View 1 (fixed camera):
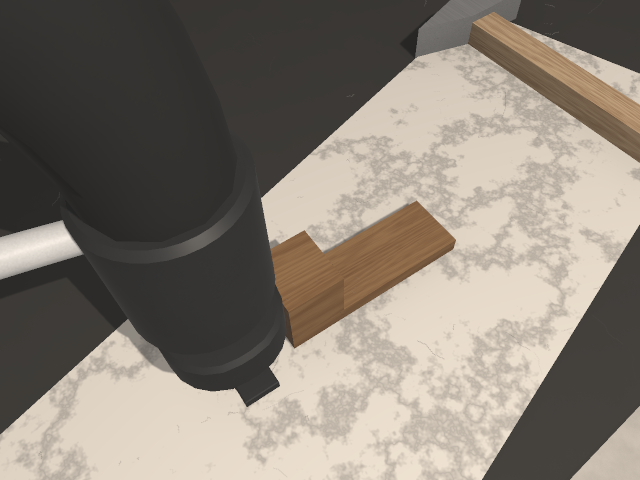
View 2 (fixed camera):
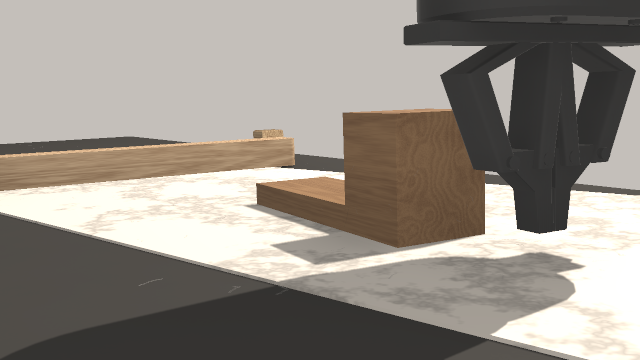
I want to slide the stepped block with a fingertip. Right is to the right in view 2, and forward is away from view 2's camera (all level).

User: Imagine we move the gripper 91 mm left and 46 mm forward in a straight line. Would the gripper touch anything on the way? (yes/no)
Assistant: yes
